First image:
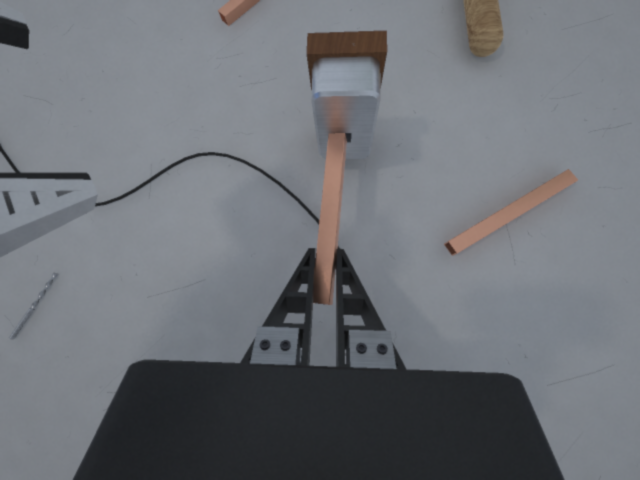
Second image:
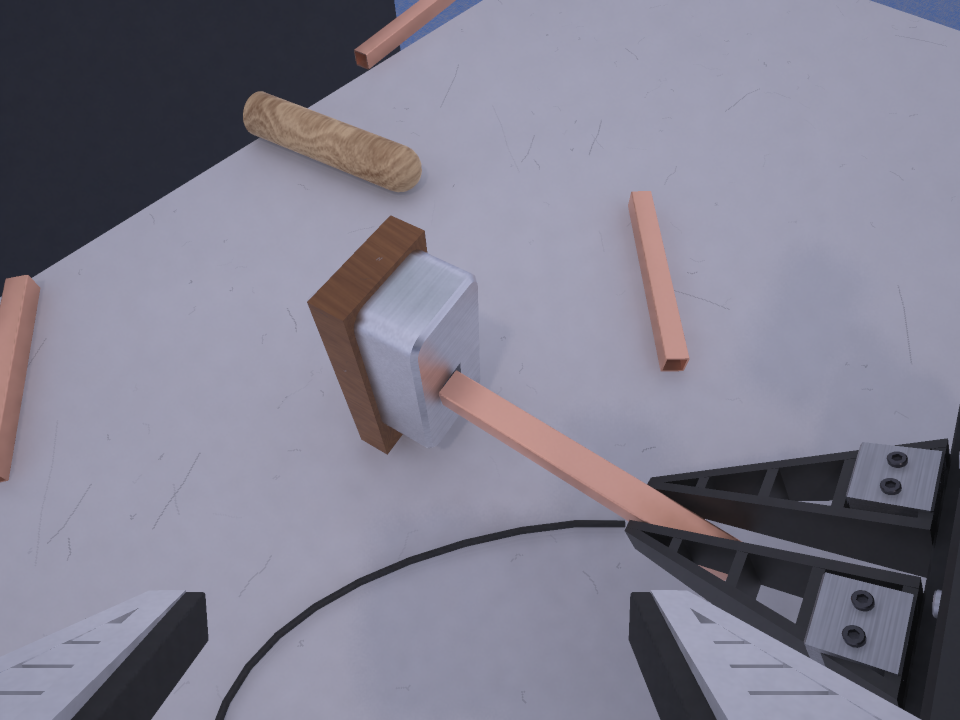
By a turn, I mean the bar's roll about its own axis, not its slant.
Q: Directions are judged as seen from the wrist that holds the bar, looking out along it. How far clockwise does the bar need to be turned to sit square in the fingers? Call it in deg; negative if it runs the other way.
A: 11
